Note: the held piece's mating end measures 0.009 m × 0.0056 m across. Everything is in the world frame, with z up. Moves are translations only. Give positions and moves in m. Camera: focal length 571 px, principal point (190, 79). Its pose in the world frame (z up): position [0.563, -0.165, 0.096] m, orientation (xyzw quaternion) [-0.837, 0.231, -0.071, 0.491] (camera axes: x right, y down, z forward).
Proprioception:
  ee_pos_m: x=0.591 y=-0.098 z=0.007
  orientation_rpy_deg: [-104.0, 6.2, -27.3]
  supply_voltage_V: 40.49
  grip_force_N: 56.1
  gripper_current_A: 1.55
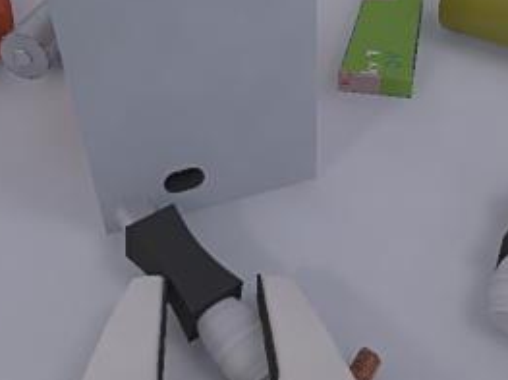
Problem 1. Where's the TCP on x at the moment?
0.591
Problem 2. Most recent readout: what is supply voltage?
40.49 V
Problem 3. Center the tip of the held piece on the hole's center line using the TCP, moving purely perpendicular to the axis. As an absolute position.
x=0.604 y=-0.101 z=0.007
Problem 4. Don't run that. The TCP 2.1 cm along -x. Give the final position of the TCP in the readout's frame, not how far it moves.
x=0.570 y=-0.098 z=0.007
